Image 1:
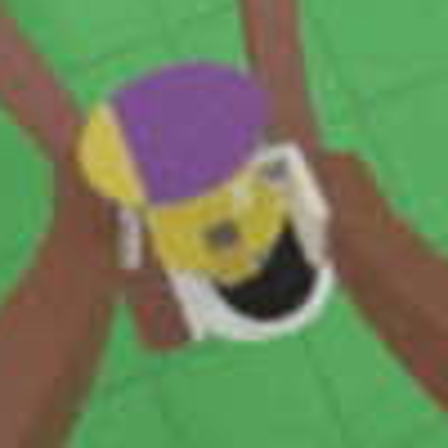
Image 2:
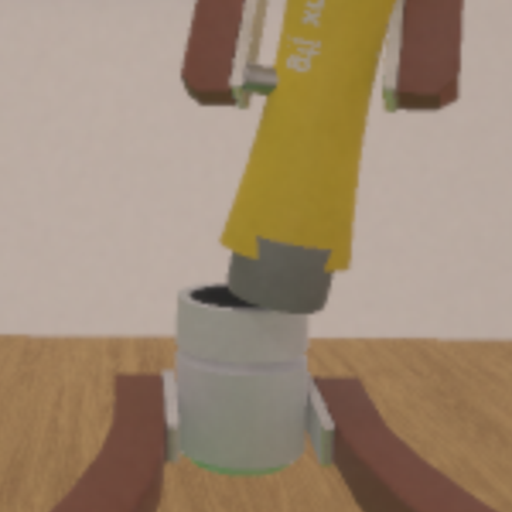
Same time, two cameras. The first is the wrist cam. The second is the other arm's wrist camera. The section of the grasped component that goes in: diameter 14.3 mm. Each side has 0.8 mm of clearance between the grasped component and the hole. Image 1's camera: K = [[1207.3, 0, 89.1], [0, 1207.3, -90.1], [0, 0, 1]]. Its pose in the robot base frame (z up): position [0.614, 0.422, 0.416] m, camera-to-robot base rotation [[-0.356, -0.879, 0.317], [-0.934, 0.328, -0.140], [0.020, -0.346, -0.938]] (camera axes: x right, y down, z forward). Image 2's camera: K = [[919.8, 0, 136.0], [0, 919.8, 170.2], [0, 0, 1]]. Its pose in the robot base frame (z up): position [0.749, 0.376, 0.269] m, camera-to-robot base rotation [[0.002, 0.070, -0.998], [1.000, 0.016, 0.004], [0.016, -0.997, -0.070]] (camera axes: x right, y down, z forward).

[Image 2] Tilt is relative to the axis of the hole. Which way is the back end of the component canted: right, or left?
It's canted right.

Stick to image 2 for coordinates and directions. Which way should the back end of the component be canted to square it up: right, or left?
It should be canted left.

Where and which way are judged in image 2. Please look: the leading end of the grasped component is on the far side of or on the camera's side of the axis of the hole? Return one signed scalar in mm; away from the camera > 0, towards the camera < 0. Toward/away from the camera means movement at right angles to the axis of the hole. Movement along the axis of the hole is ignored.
-5.3

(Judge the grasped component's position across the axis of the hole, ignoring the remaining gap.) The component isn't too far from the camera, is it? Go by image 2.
No, it isn't.

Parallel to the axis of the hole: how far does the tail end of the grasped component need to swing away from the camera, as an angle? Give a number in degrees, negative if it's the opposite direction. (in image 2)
5.0

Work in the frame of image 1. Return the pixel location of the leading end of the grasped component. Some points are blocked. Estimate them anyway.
(222, 230)

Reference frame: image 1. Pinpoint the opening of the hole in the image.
(263, 262)

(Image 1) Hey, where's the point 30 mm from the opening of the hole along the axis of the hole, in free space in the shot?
(301, 239)

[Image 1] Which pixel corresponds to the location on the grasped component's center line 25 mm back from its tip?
(206, 198)

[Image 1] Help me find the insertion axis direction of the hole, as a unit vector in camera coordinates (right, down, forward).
[-0.02, 0.36, 0.93]

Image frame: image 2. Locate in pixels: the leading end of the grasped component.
(275, 295)

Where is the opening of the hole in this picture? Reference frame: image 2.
(242, 296)

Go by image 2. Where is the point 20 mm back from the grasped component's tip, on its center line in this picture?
(305, 157)

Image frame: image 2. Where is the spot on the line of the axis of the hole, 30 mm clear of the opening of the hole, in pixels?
(247, 91)

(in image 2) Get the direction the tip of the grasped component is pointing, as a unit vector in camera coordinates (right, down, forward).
[-0.18, 0.97, 0.19]

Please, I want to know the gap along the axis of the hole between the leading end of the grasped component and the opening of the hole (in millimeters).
1.5

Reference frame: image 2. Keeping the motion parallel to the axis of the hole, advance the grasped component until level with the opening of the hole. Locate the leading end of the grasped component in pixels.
(274, 305)

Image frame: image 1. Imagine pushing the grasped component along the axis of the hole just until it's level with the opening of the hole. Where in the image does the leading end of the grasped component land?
(221, 232)

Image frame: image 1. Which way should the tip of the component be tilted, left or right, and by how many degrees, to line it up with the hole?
Left, 11.0 degrees

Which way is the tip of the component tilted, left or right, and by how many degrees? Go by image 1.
Right, 11.0 degrees

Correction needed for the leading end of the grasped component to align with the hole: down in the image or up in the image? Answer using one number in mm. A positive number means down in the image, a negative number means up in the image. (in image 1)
4.1

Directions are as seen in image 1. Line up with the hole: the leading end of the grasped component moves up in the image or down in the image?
Down

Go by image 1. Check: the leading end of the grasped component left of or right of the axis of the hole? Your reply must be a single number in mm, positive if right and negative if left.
-5.7
